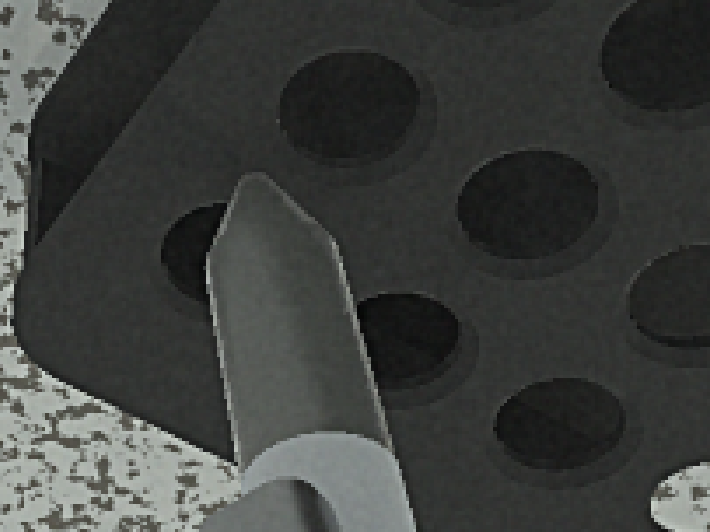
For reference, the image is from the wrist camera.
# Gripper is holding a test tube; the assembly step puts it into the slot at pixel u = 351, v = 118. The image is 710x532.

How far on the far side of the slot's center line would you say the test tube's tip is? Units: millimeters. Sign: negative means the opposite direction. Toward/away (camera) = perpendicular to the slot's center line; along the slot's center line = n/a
3.9

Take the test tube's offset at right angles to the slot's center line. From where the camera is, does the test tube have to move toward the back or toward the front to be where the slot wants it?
front

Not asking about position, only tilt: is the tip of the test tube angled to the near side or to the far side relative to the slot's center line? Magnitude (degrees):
Near side, 7°

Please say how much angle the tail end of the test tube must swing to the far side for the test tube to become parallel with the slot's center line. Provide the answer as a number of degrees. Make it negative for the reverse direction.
-7

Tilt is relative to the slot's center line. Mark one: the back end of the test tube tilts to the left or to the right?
right

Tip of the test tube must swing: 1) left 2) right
2

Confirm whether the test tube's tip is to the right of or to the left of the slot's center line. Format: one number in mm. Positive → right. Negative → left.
-10.0

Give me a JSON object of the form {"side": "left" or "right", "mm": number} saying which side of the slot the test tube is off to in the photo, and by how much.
{"side": "left", "mm": 10.0}

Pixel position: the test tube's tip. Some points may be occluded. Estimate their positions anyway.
(254, 182)

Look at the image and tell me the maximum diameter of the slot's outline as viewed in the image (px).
145 px

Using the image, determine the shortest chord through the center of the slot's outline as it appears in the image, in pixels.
117 px

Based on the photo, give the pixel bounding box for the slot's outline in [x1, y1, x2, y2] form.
[279, 58, 423, 175]

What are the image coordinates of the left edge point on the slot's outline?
(280, 129)

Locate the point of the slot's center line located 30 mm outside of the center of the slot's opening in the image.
(405, 337)

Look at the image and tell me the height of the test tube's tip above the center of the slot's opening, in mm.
2.5 mm

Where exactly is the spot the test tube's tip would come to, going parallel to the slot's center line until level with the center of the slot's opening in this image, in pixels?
(252, 167)
